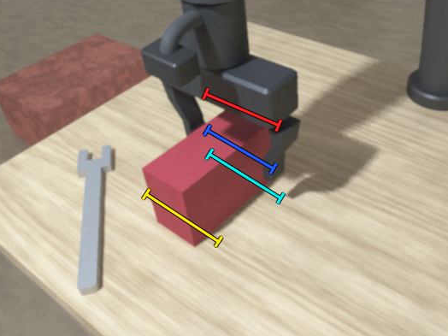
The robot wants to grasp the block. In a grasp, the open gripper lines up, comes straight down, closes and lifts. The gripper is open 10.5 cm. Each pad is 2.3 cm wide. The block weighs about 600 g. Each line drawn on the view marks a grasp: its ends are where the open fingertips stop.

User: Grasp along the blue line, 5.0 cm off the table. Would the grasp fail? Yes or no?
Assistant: No
